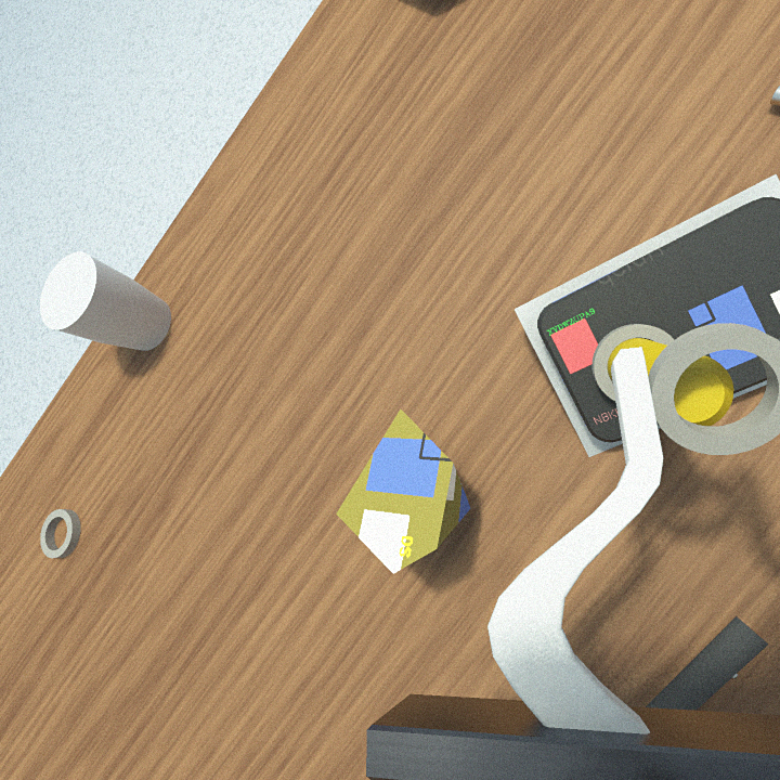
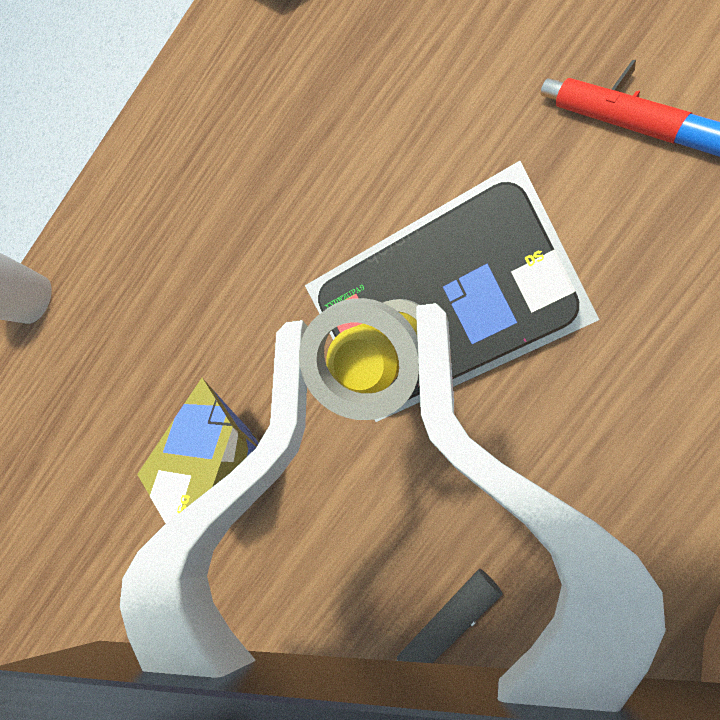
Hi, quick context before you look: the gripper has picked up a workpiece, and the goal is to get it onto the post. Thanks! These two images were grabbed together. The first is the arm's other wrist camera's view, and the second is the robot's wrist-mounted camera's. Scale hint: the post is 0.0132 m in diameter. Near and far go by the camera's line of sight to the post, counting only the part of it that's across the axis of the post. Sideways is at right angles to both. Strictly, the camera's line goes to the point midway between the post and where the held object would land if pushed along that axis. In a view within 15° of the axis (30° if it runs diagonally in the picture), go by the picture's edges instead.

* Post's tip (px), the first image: (693, 395)
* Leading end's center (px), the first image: (715, 385)
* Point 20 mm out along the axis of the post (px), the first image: (743, 421)
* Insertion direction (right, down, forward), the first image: [0.24, -0.16, 0.96]
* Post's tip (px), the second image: (358, 364)
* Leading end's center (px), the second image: (363, 356)
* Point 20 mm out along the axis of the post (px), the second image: (322, 389)
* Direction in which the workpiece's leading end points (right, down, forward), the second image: [0.24, -0.32, 0.92]
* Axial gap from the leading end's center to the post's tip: 4 mm
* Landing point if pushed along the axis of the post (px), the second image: (368, 352)
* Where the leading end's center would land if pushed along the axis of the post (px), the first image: (706, 382)

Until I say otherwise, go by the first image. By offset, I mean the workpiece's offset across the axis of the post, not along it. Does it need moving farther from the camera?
No.

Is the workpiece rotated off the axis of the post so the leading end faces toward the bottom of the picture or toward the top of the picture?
Up

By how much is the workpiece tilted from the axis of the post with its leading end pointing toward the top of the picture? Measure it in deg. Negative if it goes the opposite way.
9
